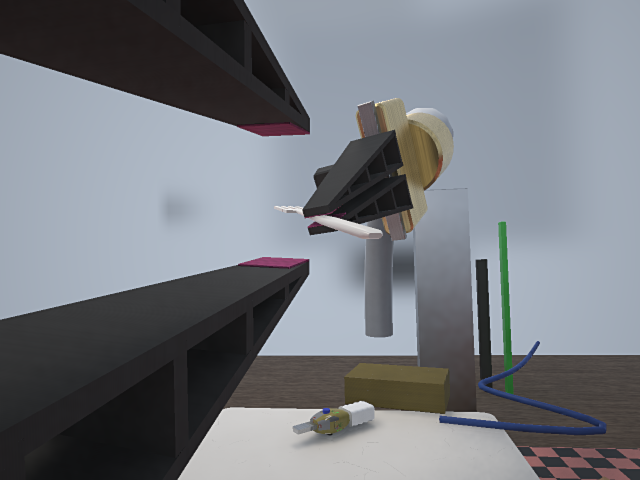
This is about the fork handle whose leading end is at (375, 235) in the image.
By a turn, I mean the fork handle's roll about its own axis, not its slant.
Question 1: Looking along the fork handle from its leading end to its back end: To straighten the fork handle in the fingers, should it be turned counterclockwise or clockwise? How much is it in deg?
19° counterclockwise
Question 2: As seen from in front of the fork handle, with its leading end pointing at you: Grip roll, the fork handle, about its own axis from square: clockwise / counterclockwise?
clockwise
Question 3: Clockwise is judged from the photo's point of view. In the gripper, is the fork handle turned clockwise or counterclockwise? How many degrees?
19° clockwise
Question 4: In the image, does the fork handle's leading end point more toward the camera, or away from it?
toward
